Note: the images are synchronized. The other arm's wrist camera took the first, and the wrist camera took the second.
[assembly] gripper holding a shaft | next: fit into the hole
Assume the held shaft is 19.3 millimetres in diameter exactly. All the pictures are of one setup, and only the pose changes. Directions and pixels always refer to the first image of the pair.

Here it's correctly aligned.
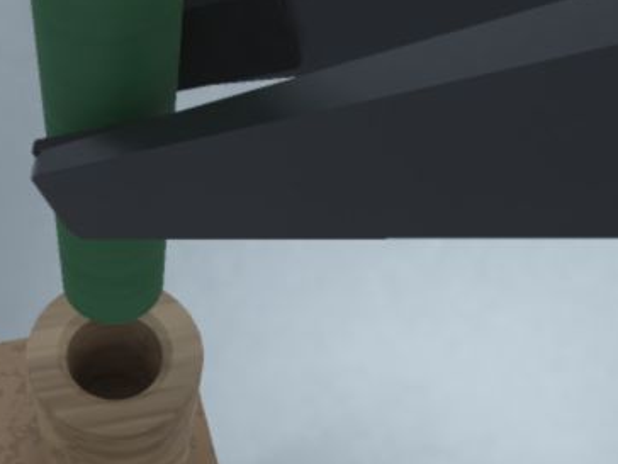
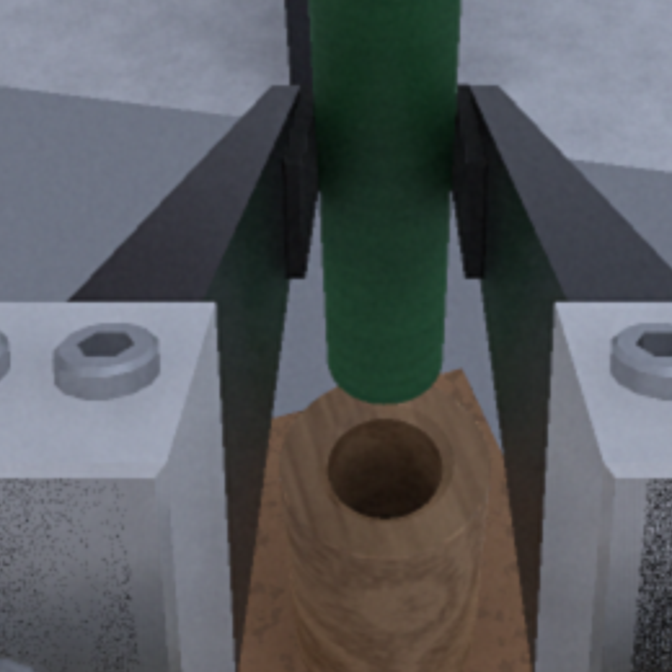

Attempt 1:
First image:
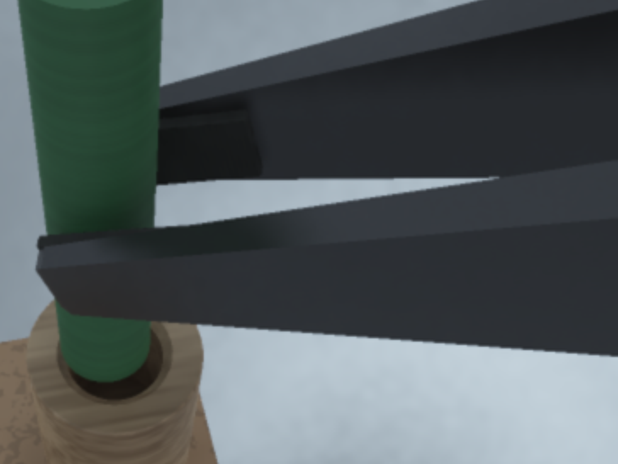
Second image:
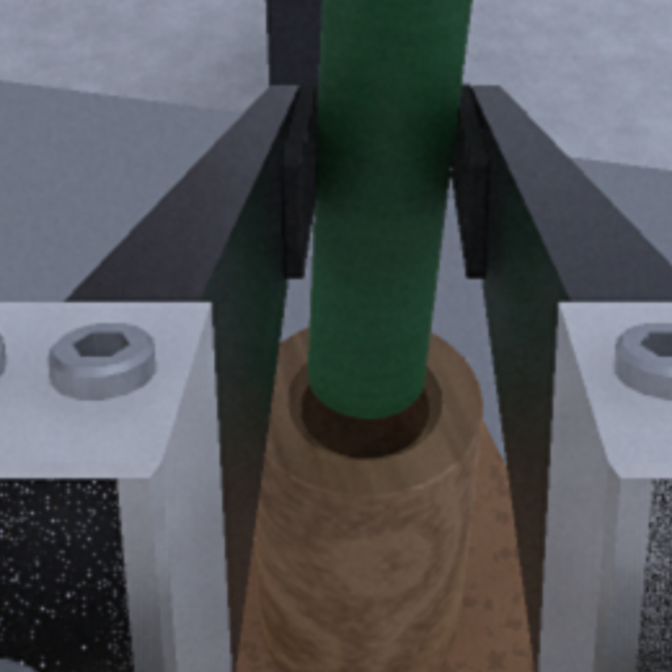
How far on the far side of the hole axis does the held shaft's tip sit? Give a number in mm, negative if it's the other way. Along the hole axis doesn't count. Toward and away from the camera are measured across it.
0.4
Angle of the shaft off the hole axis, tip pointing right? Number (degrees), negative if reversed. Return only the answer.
0.1
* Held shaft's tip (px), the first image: x=105, y=342
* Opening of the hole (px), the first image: x=114, y=351

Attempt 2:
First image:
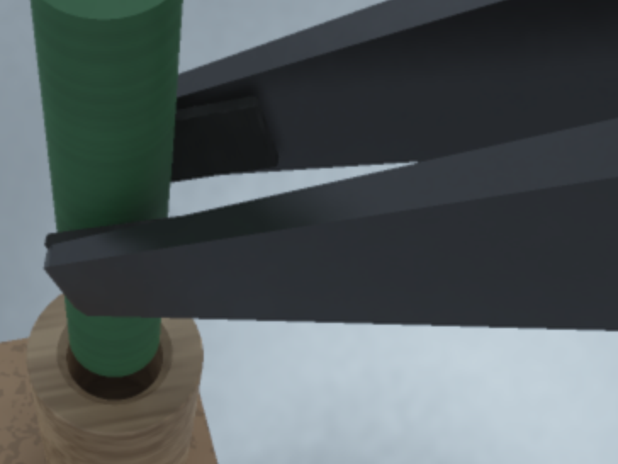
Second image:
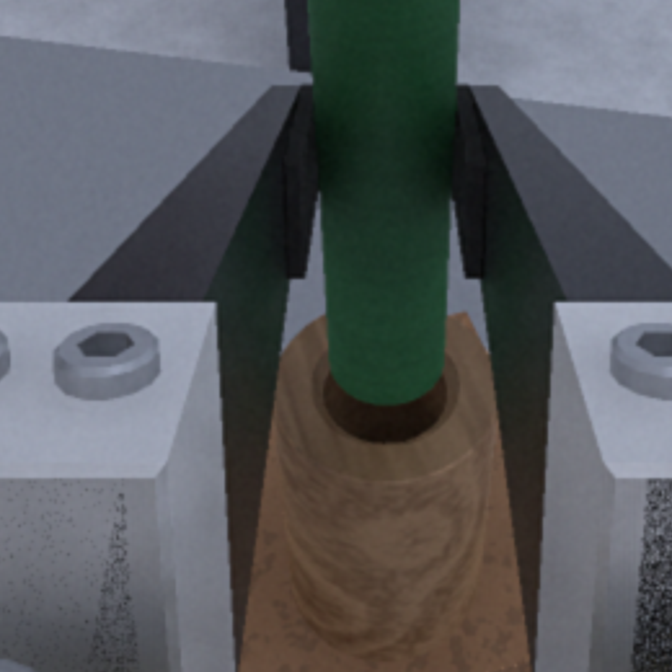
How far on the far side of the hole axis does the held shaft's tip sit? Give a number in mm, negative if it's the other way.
0.2
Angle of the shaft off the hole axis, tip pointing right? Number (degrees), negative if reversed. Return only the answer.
0.0
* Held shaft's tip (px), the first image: x=114, y=335
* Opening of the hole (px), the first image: x=114, y=351

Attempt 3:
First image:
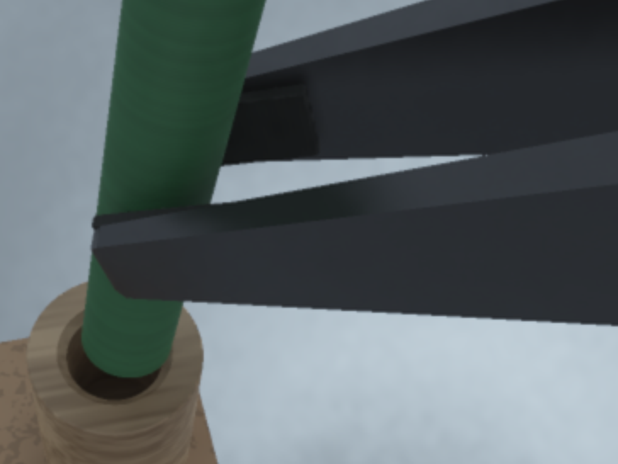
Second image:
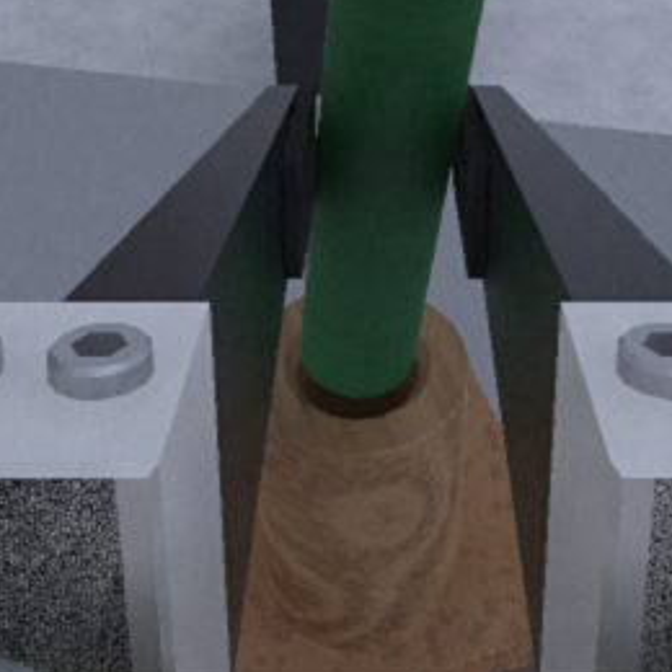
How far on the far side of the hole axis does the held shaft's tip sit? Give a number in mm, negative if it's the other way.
-0.2
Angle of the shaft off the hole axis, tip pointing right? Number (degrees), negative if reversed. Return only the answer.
-6.1
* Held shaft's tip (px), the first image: x=126, y=338
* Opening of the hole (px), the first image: x=114, y=351

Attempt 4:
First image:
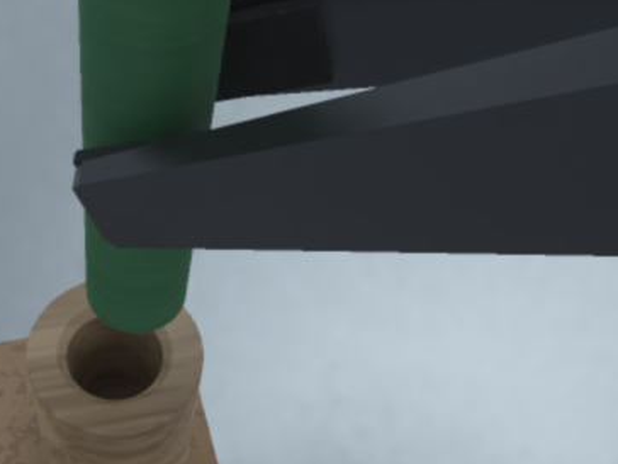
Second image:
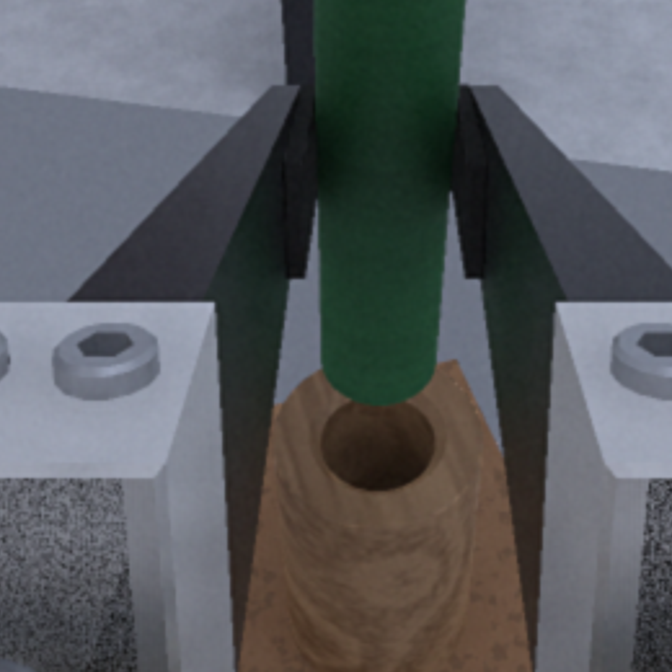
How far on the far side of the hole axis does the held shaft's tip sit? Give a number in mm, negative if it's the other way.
-0.4
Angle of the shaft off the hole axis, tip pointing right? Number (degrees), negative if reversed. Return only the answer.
-1.2
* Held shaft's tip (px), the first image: x=136, y=289
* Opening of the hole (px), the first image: x=114, y=351

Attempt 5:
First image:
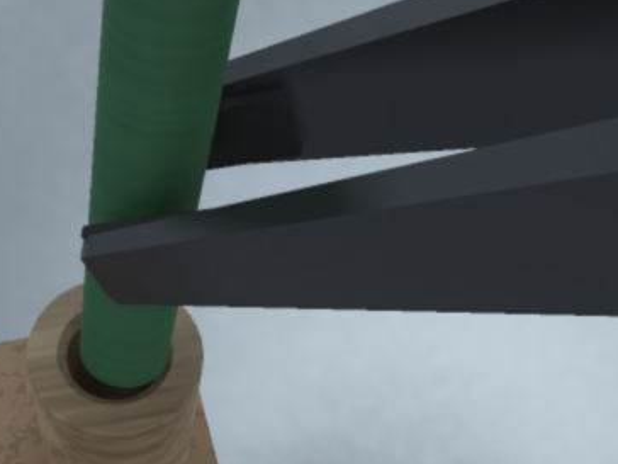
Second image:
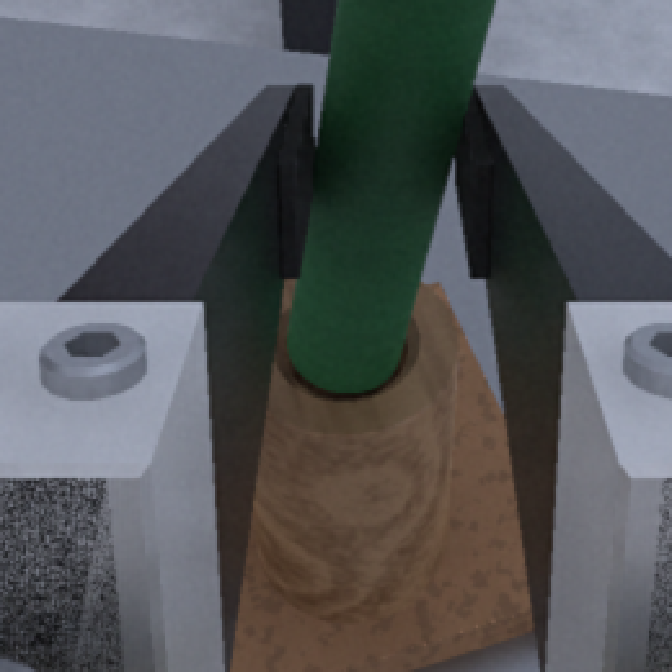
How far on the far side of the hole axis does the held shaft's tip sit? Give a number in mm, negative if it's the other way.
-0.5
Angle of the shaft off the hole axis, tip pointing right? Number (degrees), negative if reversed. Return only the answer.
-4.6
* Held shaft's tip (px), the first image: x=124, y=350
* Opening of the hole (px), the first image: x=114, y=351
